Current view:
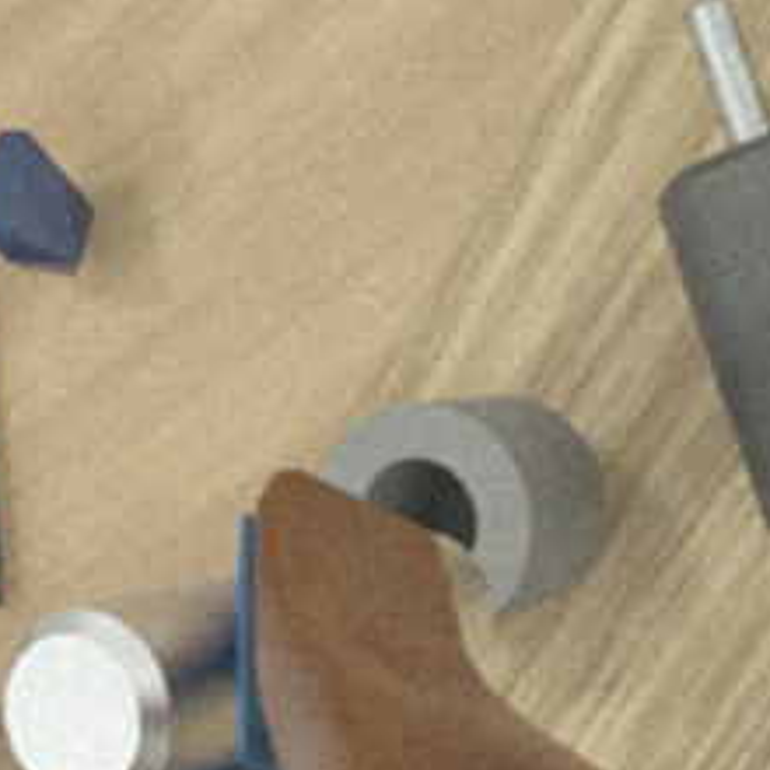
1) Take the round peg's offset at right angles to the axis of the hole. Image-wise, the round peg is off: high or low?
Low
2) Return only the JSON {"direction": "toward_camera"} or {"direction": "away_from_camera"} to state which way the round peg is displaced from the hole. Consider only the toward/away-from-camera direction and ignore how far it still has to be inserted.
{"direction": "toward_camera"}
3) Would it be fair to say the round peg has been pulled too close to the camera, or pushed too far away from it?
pulled
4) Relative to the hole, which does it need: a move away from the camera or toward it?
away
